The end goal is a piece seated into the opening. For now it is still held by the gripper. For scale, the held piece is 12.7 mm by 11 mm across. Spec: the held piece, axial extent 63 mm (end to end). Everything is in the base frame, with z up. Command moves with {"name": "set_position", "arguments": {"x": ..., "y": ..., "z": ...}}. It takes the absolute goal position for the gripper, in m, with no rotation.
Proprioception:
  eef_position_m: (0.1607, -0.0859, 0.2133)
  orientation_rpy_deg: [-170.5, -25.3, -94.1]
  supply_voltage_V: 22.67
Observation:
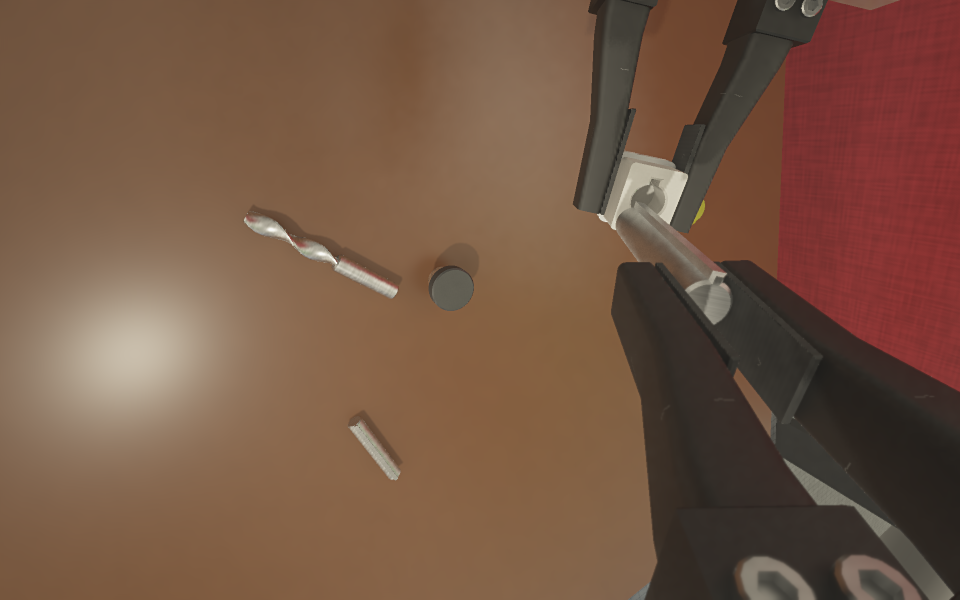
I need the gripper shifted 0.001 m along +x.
{"name": "set_position", "arguments": {"x": 0.1617, "y": -0.0859, "z": 0.2133}}
